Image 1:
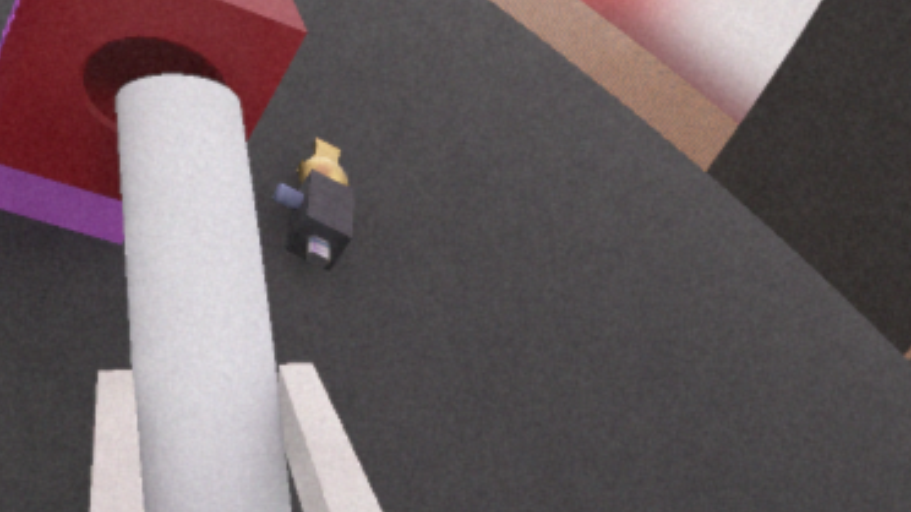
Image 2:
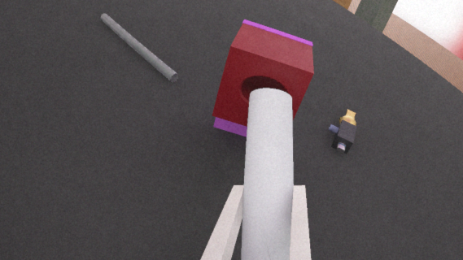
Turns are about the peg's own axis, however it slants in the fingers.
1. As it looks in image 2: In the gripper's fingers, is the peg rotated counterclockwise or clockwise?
Clockwise
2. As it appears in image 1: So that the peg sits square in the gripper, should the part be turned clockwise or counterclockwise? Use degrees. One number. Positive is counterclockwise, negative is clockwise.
+20
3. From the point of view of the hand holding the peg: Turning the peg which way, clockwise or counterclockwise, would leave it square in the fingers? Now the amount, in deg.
Counterclockwise, 20°
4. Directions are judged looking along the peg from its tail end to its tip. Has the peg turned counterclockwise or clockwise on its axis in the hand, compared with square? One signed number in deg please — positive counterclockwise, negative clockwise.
-20
